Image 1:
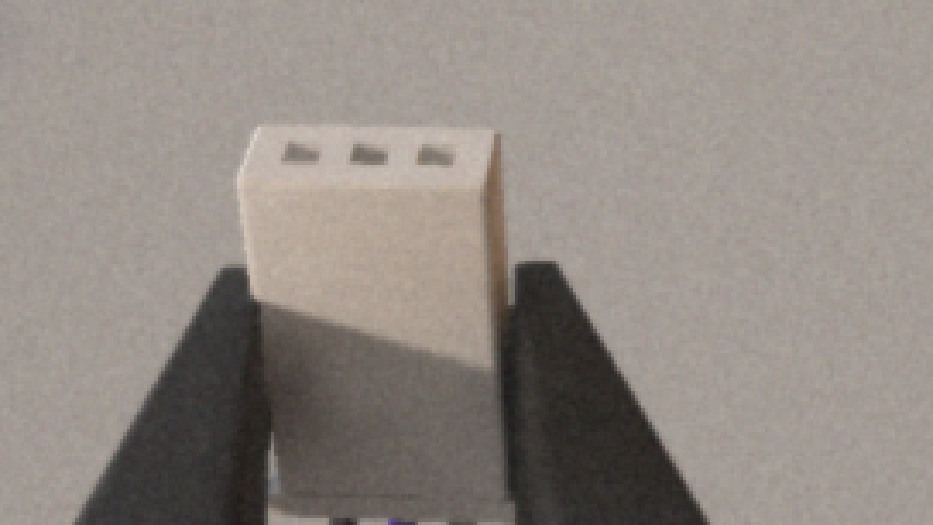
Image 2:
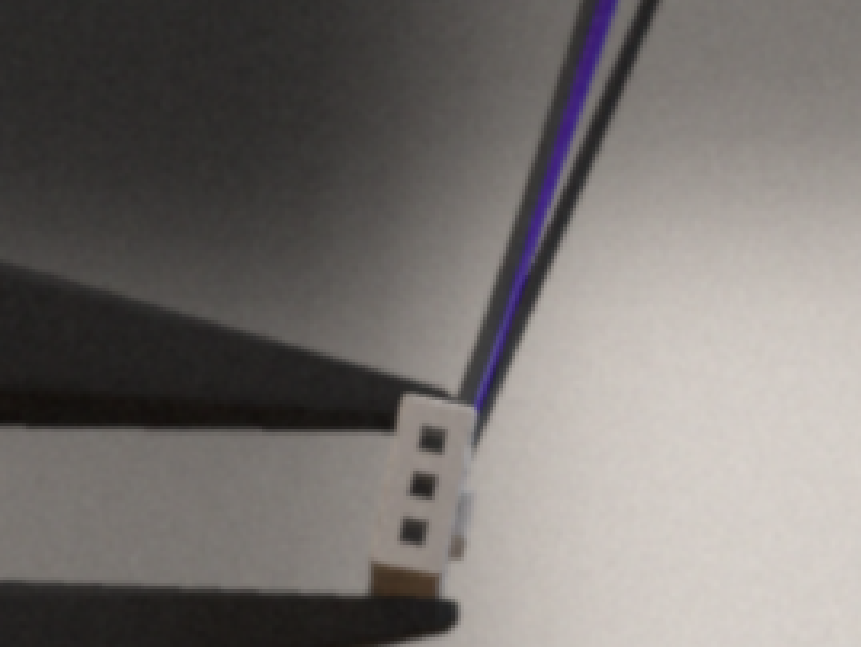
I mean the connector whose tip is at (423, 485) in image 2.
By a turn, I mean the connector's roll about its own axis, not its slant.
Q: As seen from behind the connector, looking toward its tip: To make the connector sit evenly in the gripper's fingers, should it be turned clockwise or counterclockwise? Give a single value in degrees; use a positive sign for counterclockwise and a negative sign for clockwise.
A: -9
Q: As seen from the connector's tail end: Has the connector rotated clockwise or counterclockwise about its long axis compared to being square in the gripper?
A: counterclockwise
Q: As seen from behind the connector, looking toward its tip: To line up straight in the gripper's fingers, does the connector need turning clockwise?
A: yes
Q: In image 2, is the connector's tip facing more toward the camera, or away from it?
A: toward
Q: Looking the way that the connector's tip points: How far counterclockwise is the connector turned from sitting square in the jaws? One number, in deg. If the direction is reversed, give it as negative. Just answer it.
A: 9
